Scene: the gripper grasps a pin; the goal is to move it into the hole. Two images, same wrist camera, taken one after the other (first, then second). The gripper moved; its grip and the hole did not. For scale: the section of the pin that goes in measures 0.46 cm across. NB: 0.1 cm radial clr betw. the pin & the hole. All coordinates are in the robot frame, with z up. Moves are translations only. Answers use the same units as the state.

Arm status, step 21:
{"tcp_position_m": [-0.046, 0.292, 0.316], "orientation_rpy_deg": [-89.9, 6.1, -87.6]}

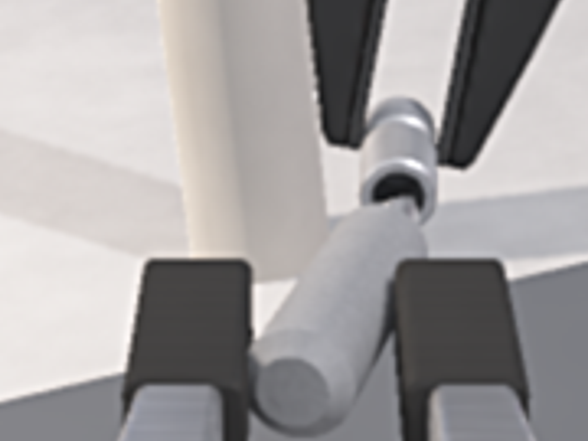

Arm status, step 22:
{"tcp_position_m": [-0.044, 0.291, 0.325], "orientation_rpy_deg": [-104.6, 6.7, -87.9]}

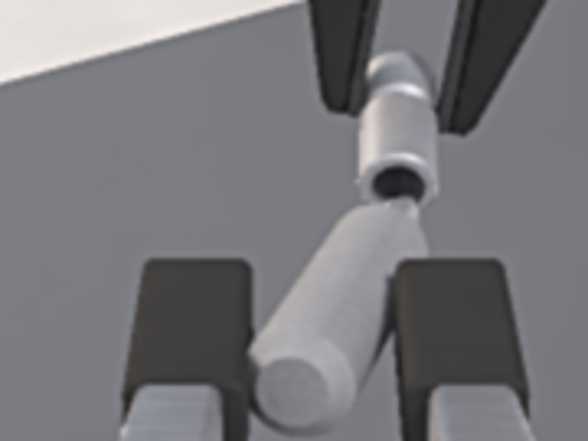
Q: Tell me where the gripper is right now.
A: [-0.044, 0.291, 0.325]

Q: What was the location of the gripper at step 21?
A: [-0.046, 0.292, 0.316]

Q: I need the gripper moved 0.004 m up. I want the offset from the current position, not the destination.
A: [0.000, 0.000, 0.004]
